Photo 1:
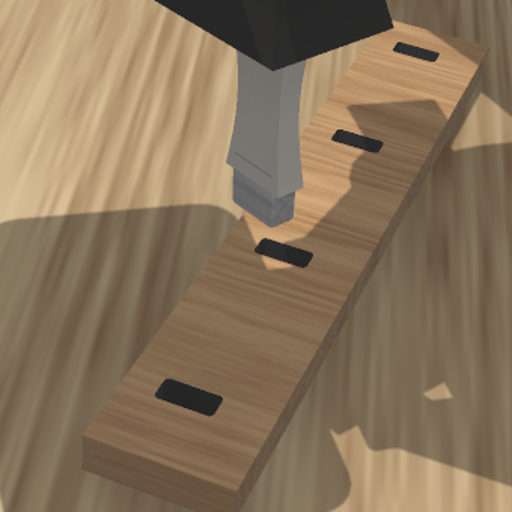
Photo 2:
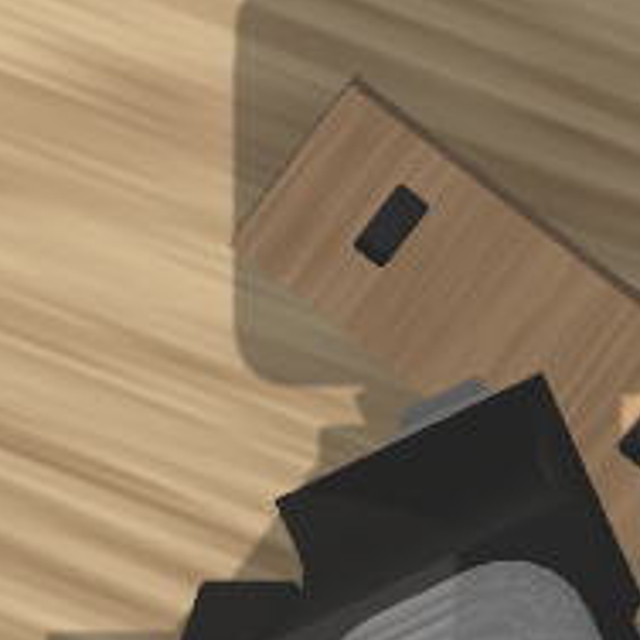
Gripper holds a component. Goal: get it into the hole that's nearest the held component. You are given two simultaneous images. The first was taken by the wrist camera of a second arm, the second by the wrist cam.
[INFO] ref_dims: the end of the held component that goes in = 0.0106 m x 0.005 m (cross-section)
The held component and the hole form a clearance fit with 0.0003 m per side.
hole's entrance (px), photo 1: (188, 397)
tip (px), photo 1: (262, 209)
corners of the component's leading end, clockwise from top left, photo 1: (231, 200), (253, 191), (293, 218), (271, 228)
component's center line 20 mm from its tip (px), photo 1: (268, 101)
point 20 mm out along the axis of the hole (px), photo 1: (196, 308)
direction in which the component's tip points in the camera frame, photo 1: [-0.05, 0.79, 0.61]
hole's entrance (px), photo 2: (391, 225)
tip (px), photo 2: (446, 412)
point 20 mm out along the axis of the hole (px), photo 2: (382, 272)
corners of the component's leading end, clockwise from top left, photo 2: (399, 412), (477, 374), (494, 412), (415, 449)
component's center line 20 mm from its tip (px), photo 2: (453, 484)
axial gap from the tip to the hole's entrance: 32 mm
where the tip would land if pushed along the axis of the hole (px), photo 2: (451, 315)
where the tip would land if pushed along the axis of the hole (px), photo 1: (245, 356)
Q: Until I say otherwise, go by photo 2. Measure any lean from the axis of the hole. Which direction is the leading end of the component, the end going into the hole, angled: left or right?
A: left
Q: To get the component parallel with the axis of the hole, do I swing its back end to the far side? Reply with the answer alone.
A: yes
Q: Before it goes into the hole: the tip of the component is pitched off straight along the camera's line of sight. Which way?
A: Away from the lens
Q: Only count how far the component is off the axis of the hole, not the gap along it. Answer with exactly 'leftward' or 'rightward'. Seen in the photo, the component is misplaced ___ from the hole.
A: rightward
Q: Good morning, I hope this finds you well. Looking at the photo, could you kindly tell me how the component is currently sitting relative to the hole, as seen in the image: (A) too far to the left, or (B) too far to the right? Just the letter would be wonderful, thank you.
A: B
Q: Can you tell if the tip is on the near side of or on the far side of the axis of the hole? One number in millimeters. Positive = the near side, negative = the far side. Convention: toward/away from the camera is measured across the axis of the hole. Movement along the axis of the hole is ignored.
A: -11
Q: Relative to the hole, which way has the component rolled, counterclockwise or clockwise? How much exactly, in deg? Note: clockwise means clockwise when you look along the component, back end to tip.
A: 28° clockwise
